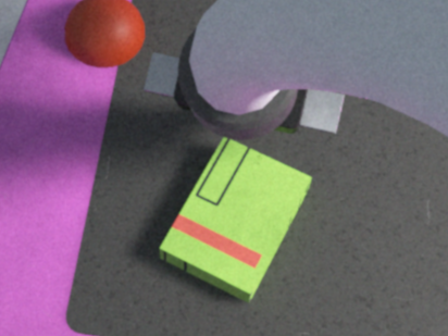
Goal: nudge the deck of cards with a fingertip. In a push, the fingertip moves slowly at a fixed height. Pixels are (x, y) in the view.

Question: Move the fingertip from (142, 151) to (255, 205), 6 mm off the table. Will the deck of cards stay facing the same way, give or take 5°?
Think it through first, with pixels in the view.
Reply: In the view, it goes mostly right.
The center of mass is at (236, 217).
The push's line passes above the center of mass.
Pushing right, above the center of mass, turns it clockwise.
Answer: No.
